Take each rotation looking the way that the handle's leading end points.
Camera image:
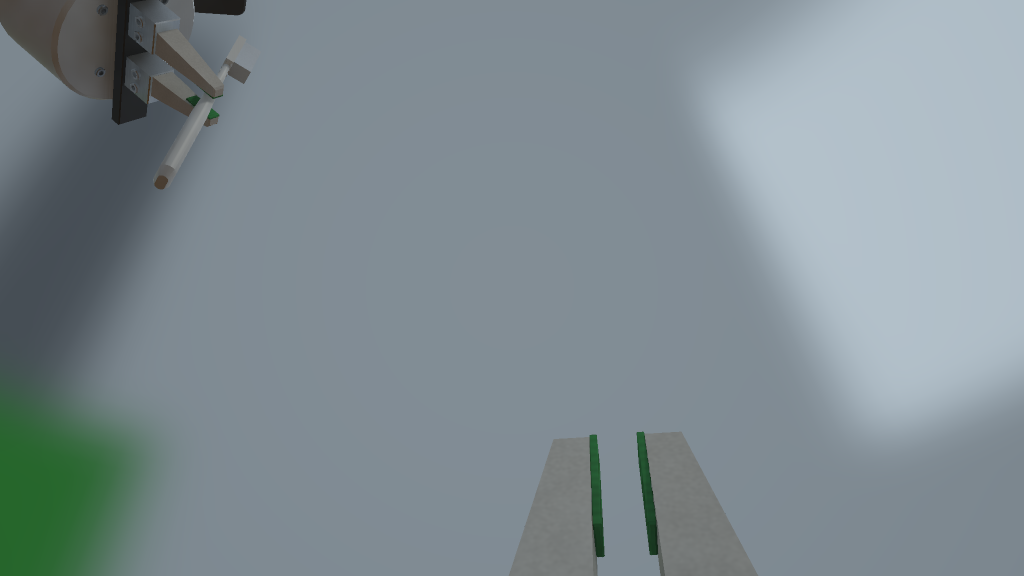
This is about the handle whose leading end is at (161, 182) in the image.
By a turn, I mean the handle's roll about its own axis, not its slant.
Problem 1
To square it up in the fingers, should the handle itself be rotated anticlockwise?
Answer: No
